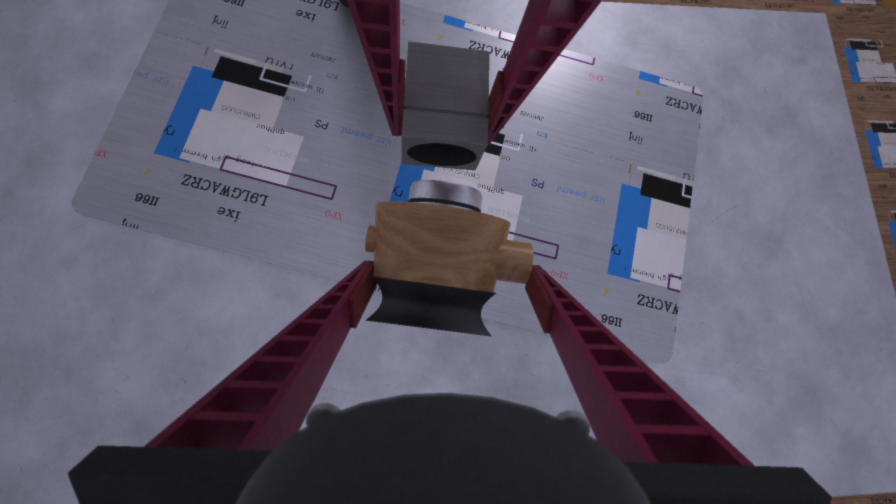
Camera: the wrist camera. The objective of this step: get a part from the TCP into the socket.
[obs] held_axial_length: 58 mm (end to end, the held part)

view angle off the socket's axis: 64°
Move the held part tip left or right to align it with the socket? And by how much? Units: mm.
2.9 mm left
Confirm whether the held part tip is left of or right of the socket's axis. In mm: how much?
2.9 mm right
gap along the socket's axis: 17.8 mm
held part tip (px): (447, 188)
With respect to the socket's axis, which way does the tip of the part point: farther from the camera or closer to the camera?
closer
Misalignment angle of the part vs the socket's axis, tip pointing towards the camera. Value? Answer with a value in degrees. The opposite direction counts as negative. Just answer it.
5
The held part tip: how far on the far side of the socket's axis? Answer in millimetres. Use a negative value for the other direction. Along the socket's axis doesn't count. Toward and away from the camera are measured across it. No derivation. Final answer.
-5.0
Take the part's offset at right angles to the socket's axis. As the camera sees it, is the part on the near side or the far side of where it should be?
the near side
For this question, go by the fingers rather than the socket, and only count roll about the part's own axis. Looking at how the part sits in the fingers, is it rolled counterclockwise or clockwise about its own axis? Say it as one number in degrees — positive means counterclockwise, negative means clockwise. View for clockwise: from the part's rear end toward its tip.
-5
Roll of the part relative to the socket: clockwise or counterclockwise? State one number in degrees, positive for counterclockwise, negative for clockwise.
2
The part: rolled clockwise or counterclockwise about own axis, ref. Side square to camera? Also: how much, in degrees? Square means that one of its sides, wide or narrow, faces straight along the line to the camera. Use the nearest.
2° clockwise
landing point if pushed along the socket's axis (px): (448, 150)
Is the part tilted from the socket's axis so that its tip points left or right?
right
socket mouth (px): (441, 155)
